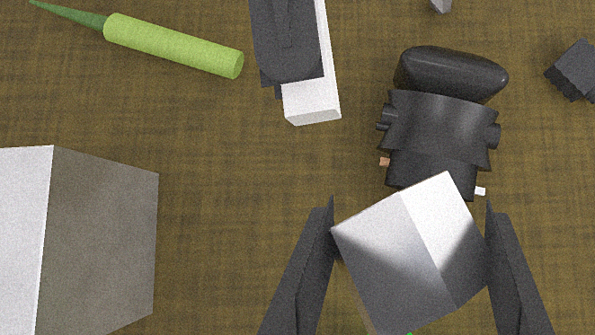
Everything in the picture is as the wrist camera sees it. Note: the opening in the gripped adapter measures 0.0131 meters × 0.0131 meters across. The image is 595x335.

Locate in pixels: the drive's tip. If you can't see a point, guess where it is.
[314, 117]

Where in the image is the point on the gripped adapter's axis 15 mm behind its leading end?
[416, 269]

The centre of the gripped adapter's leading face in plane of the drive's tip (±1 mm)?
no

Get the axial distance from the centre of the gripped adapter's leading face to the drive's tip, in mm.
24.8 mm

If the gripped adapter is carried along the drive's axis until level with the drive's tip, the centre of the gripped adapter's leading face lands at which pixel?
[366, 93]

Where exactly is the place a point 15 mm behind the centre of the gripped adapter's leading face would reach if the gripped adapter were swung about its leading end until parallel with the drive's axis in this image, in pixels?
[395, 276]

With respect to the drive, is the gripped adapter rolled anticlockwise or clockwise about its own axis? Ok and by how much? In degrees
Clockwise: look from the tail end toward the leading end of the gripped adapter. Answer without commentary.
clockwise, 15°

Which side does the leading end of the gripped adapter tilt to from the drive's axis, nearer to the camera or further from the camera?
further

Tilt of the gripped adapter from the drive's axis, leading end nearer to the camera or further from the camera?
further

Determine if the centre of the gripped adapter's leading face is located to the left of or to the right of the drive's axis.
right

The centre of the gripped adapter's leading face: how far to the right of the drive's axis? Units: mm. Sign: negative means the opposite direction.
13.2

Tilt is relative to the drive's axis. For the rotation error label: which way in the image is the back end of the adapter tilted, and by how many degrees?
Right, 17°

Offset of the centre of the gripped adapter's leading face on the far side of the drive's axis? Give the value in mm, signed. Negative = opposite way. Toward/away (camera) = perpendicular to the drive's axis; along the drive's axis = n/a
-17.2

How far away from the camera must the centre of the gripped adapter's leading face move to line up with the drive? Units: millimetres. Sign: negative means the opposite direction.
17.2
